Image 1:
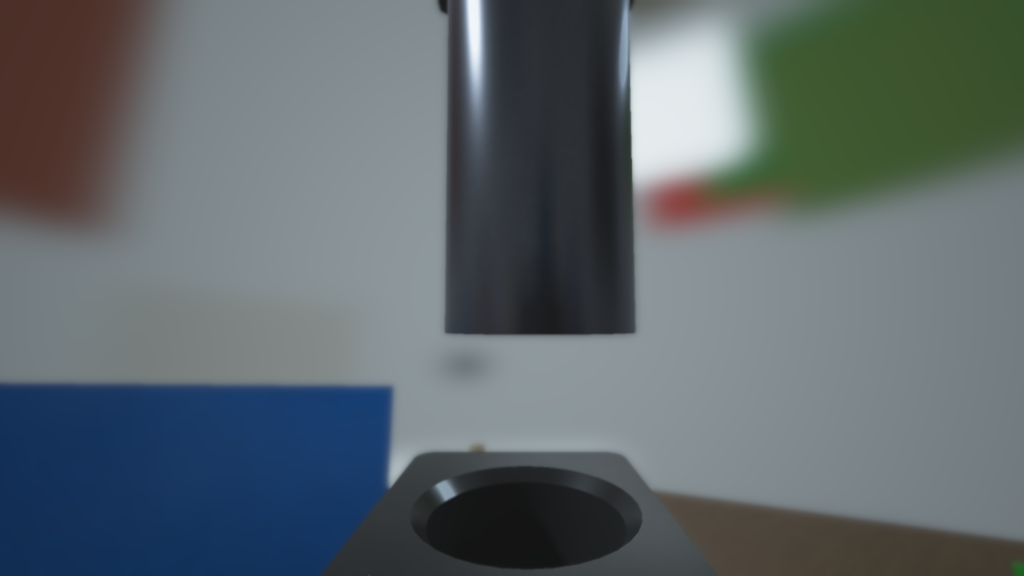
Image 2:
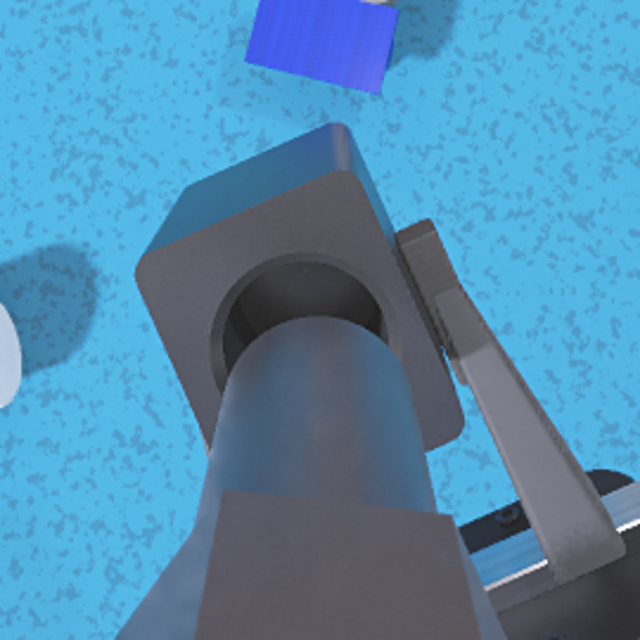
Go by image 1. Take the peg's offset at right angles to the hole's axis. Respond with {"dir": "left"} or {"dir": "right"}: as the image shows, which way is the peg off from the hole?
{"dir": "right"}
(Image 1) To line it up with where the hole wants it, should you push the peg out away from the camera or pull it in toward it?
Push out
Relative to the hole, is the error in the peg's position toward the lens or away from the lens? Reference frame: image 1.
Toward the lens
